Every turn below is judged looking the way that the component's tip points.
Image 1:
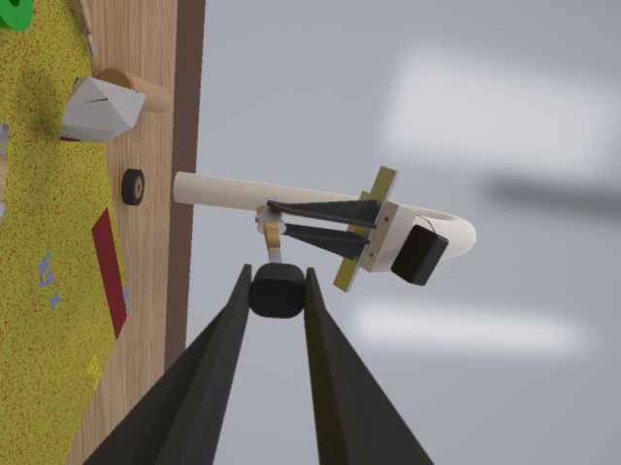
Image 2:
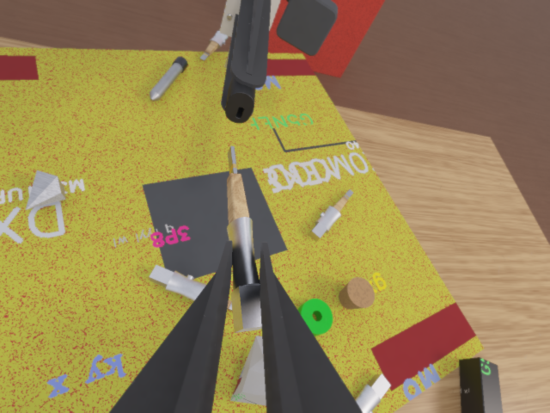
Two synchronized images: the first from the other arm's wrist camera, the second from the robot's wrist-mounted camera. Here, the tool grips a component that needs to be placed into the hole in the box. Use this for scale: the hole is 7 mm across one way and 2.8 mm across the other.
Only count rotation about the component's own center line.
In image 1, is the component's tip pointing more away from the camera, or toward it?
toward
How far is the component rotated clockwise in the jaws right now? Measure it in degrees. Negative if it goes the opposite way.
18
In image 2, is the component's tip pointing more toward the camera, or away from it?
away
